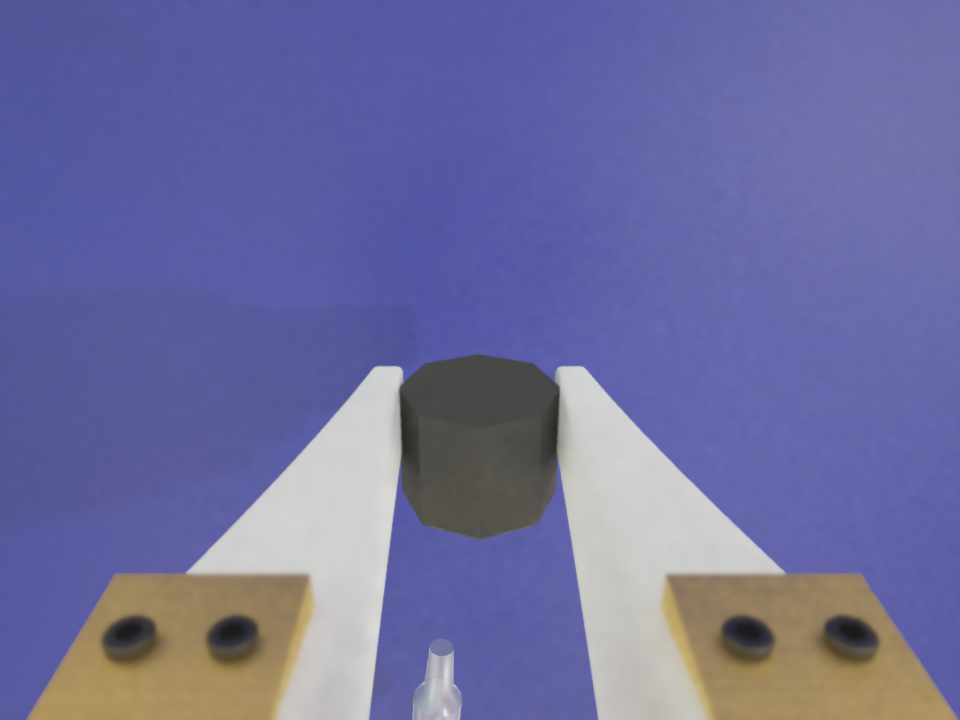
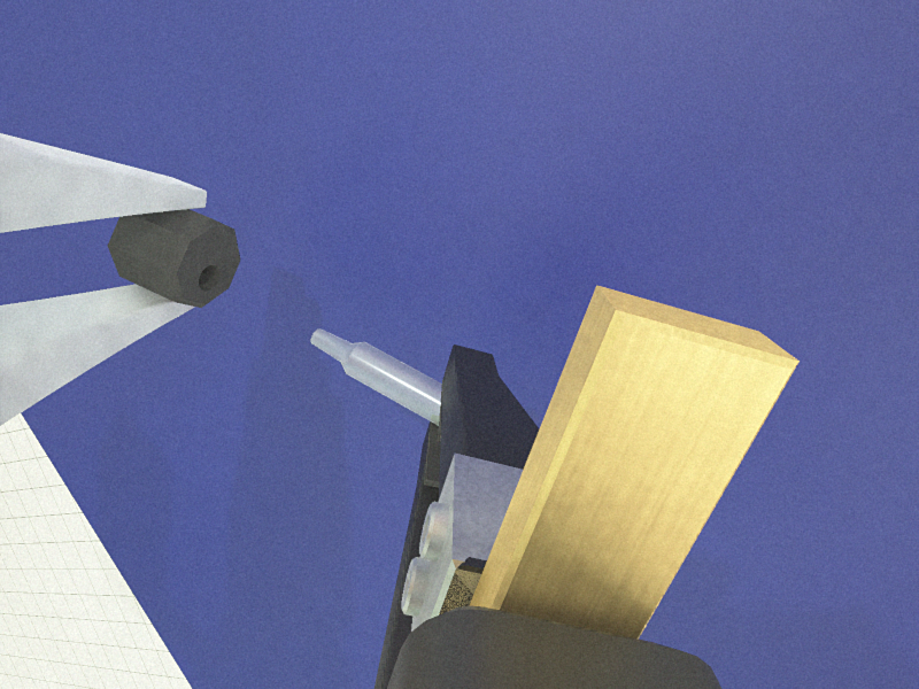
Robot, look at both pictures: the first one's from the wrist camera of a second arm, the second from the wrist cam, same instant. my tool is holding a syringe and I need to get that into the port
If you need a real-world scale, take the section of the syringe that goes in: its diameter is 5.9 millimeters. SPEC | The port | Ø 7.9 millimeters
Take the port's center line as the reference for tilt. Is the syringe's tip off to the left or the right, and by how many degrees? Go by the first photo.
The right, 4°
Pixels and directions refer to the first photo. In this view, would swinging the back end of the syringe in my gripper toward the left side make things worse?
Yes
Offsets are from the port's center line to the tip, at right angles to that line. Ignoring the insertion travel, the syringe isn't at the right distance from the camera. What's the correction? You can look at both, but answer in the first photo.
Bring it closer to the camera.
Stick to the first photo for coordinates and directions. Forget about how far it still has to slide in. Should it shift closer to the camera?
Yes
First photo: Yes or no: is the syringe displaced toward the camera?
No
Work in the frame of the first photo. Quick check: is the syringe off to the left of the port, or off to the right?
It's off to the left.
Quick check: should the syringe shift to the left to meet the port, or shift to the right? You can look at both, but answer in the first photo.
It should shift to the right.
